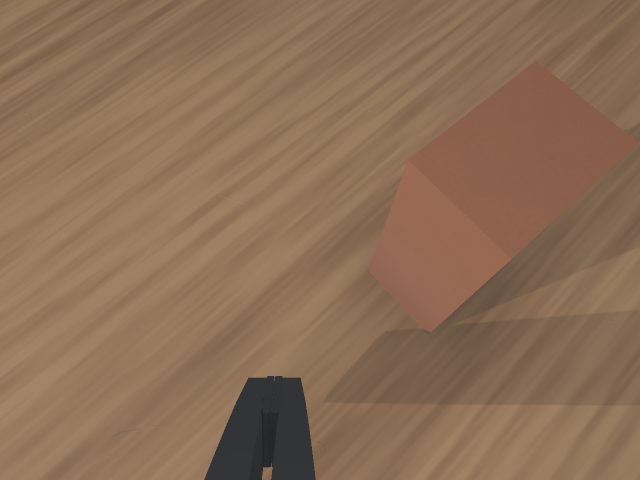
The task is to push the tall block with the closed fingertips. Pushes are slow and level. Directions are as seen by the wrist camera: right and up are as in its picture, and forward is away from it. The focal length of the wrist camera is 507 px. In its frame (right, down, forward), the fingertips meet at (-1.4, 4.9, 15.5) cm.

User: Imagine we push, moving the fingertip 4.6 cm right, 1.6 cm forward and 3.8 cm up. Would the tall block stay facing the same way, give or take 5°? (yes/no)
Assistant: yes

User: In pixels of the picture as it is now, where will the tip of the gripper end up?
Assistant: (414, 273)

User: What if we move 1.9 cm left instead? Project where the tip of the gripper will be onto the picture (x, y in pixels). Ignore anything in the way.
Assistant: (213, 401)

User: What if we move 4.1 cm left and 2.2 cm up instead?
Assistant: (141, 329)

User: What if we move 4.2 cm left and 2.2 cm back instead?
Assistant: (109, 427)

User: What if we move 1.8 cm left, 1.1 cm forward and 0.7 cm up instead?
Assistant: (222, 367)

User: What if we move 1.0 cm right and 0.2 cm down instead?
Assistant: (306, 408)
